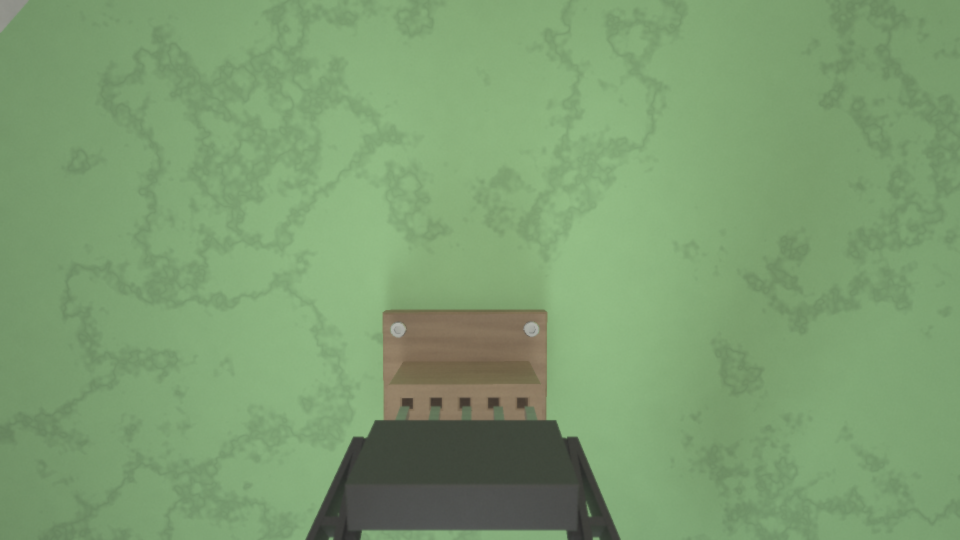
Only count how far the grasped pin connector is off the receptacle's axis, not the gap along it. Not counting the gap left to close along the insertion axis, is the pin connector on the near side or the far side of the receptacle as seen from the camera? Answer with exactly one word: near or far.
near

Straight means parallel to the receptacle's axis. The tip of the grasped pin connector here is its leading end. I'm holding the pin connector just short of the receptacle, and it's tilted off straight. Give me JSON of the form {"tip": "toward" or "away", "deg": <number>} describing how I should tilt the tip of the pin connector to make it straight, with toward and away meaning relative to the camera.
{"tip": "away", "deg": 7}

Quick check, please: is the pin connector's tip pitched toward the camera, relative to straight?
Yes

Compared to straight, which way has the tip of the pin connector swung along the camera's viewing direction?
Toward the camera

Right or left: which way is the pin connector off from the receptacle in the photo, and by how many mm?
Right, 0.6 mm
